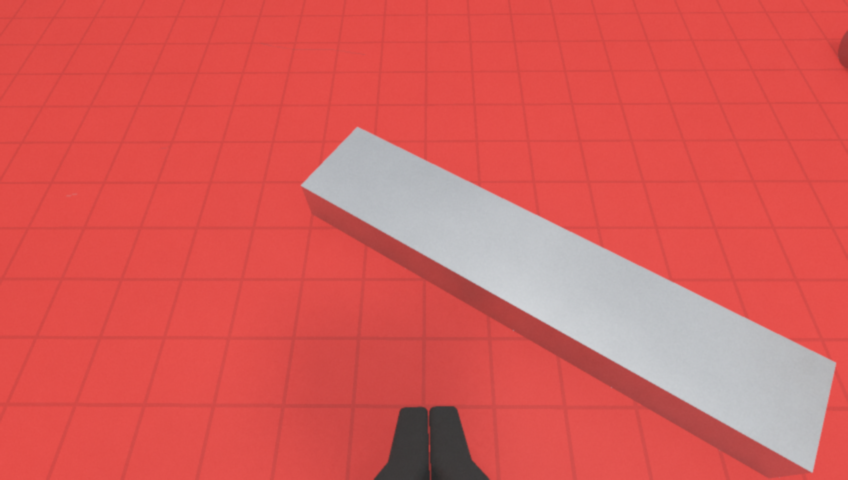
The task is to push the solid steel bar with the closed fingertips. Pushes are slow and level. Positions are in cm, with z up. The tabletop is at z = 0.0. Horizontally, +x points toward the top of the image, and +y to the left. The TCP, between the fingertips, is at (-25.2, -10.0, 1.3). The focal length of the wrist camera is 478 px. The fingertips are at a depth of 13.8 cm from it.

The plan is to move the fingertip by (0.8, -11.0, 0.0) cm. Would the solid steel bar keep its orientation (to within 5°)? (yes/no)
no

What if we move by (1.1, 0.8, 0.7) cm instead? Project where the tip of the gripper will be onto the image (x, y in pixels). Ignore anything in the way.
(402, 393)
